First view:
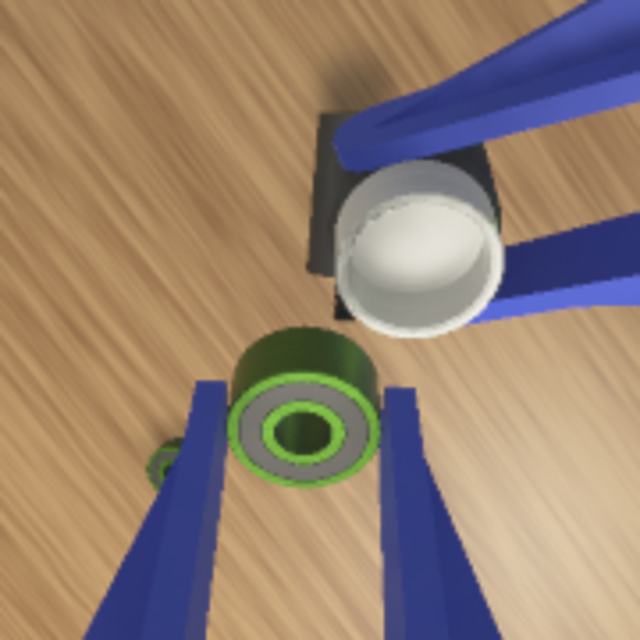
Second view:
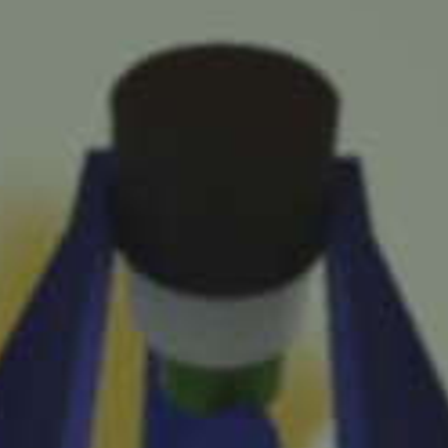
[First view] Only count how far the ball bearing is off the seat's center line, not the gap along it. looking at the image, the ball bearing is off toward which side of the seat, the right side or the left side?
the left side

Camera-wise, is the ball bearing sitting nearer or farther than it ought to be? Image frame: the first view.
farther

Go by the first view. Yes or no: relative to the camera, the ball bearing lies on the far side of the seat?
Yes

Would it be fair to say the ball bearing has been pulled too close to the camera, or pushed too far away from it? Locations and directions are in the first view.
pushed
